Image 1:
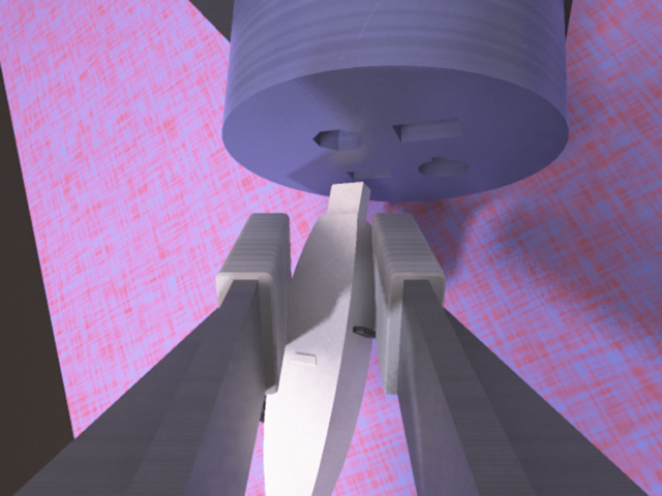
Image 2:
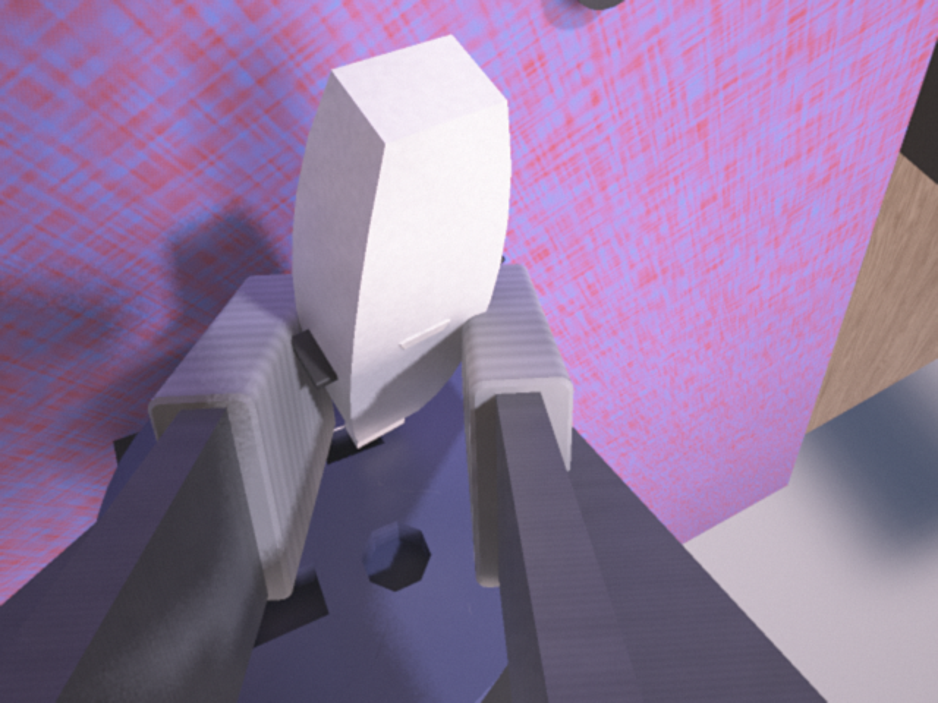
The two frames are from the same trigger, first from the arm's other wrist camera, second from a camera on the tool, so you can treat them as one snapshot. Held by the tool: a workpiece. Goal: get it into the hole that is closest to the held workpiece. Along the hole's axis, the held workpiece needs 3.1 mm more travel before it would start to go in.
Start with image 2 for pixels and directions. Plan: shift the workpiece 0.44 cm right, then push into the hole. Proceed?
Not yet. That move goes the wrong way. Swing the workpiece's back end 5.5 degrees left and 7.5 degrees to the far side, pivoting on its tip. Twist it 9.7 degrees clockwise, as seen from its back end. Shift the workpiece 0.44 cm left. Then push it straight in.
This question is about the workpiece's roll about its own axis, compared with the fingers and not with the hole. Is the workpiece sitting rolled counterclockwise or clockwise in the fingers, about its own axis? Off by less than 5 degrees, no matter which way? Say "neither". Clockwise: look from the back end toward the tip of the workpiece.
Counterclockwise
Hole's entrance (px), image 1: (369, 174)
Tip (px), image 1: (351, 186)
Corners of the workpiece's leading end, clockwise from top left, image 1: (333, 184), (362, 181), (369, 189), (340, 191)
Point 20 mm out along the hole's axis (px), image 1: (366, 252)
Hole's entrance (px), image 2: (350, 439)
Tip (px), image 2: (374, 425)
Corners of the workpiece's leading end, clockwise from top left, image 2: (346, 427), (389, 404), (401, 423), (358, 447)
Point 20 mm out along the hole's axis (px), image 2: (336, 382)
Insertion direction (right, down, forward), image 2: [-0.05, 0.54, 0.84]
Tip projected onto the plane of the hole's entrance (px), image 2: (375, 433)
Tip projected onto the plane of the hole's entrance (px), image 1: (351, 175)
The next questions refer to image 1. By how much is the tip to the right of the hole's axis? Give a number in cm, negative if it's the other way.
-0.44
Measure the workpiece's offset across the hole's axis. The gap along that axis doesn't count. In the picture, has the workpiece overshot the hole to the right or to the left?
It has overshot to the left.
